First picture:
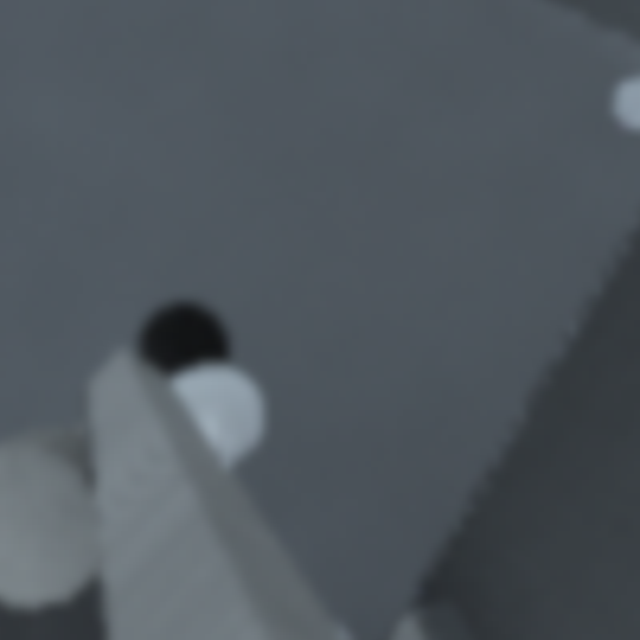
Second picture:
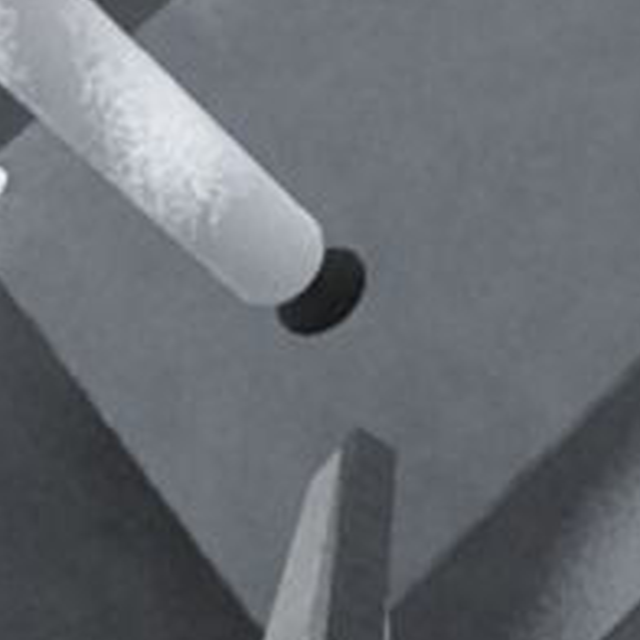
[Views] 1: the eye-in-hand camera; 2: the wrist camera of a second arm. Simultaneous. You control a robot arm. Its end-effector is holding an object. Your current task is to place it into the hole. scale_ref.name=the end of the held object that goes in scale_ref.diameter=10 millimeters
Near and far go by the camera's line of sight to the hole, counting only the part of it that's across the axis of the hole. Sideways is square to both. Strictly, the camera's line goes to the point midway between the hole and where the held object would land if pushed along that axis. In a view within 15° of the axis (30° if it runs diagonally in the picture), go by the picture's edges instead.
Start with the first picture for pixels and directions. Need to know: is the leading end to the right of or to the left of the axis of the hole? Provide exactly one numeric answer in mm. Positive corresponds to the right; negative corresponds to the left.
+7.5
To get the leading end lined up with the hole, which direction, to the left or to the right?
left
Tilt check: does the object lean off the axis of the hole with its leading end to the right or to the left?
right
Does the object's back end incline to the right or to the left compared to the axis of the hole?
left
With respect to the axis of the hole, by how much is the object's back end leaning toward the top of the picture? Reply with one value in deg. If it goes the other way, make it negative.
-2
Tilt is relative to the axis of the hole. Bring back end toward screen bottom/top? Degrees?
Toward screen top, 2°
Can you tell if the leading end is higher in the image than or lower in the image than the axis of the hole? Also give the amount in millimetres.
lower, 5.3 mm
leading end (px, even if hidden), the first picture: (217, 413)
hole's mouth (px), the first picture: (183, 348)
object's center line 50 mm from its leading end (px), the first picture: (54, 507)
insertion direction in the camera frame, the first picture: [0.35, -0.07, 0.93]
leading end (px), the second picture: (282, 263)
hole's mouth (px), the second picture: (320, 290)
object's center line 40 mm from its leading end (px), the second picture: (29, 25)
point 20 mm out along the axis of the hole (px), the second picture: (226, 186)
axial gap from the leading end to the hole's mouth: 16.1 mm
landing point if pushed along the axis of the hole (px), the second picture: (357, 345)
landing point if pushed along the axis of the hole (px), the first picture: (249, 398)
